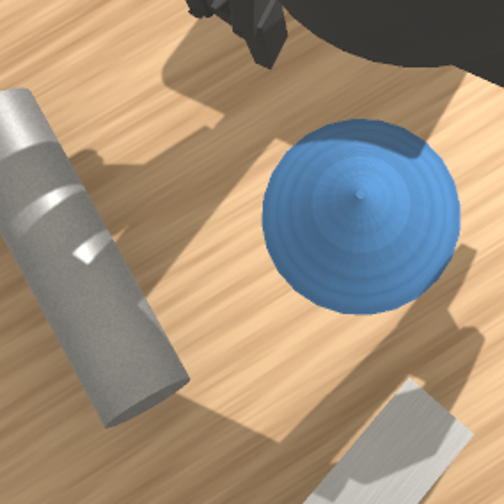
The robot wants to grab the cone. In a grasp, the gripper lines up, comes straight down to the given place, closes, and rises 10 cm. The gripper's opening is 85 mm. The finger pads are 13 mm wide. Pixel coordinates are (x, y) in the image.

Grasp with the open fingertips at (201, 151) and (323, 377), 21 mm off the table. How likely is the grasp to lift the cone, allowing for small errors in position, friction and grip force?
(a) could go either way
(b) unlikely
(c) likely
b
